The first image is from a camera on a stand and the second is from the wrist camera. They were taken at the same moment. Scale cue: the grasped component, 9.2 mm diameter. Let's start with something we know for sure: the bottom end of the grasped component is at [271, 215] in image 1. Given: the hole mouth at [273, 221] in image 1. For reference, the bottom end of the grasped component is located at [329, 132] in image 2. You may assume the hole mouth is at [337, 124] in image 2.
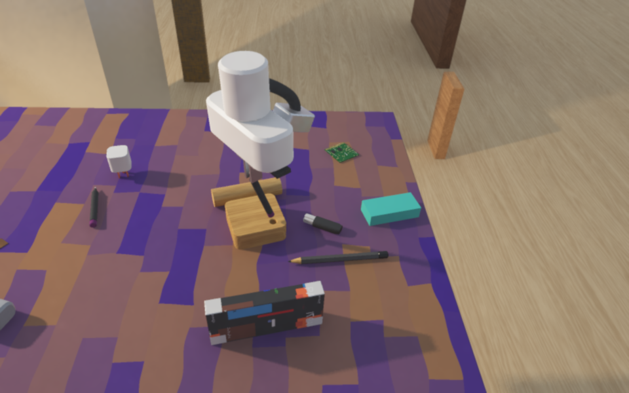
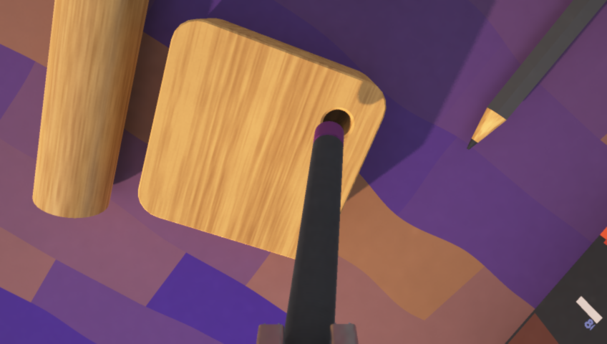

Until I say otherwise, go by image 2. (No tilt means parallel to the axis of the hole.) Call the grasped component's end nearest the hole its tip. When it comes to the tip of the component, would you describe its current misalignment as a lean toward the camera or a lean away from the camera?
Toward
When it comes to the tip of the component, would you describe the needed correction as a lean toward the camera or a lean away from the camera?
Away
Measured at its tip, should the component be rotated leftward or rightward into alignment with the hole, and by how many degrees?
Leftward, 10°
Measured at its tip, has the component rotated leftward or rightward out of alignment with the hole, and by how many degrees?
Rightward, 10°
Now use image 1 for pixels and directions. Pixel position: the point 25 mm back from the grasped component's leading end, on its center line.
[265, 203]
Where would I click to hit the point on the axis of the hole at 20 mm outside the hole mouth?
[272, 210]
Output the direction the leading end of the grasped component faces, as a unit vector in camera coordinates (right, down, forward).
[0.25, 0.66, 0.71]
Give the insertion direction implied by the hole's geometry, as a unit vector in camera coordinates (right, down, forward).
[-0.04, 0.76, 0.65]
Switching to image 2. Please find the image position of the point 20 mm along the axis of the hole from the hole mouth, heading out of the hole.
[342, 142]
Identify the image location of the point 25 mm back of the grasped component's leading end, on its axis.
[324, 183]
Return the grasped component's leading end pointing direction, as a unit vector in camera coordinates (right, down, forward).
[0.11, -0.63, 0.77]
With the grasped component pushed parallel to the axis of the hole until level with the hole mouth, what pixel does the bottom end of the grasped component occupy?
[327, 125]
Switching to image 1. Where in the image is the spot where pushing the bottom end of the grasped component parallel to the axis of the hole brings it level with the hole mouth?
[271, 220]
